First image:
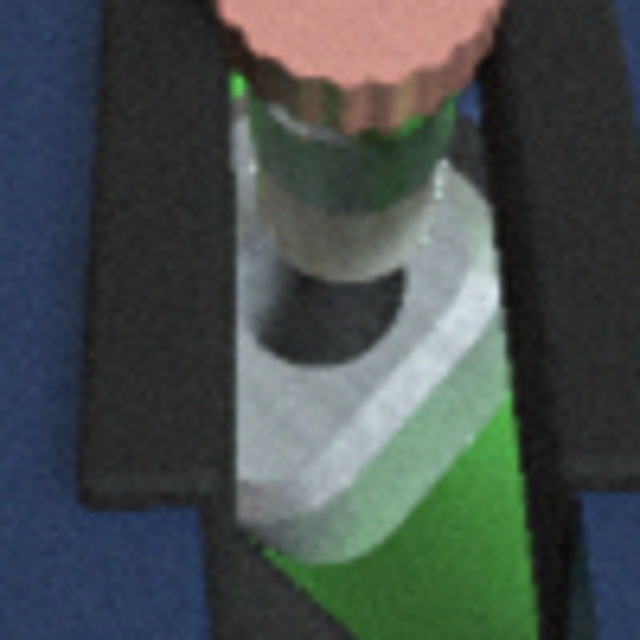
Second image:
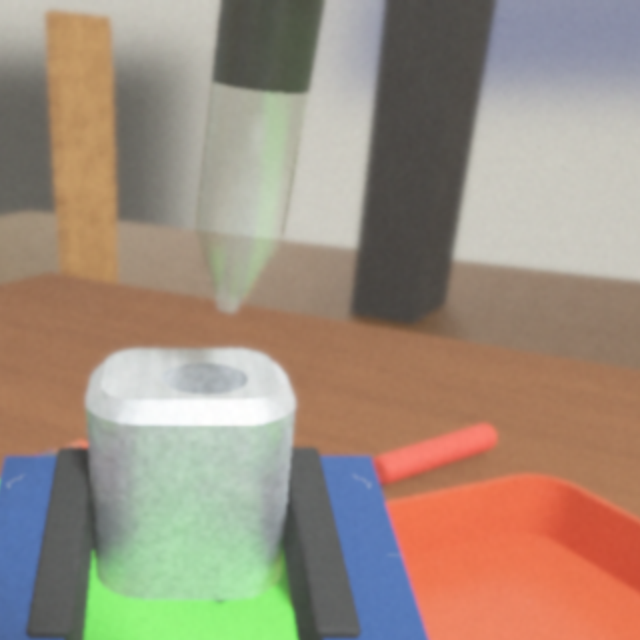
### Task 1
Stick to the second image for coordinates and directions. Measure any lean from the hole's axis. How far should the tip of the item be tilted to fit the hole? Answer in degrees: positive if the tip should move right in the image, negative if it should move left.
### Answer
+6°
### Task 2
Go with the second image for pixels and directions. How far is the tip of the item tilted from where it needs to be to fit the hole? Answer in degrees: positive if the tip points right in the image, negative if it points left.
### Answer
-6°
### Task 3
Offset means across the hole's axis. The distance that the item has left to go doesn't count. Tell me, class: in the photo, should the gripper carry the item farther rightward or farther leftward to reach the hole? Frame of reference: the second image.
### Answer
It should carry it farther leftward.
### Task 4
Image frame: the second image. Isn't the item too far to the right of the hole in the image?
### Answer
Yes
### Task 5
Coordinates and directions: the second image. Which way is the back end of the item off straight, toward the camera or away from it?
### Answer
Toward the camera, by 5°.
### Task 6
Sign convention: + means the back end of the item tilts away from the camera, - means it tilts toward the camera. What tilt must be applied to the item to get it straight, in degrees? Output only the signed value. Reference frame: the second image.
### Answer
+5
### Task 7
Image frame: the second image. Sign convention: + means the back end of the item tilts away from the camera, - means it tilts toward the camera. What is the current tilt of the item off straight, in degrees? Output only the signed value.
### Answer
-5
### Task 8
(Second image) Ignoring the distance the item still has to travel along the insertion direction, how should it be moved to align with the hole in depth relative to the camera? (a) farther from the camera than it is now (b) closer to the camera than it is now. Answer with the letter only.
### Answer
a
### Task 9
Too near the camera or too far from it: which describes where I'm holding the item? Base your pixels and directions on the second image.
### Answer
Too near the camera.
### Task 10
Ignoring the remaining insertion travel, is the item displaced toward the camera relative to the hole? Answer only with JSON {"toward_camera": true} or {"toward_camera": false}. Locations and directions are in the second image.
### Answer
{"toward_camera": true}
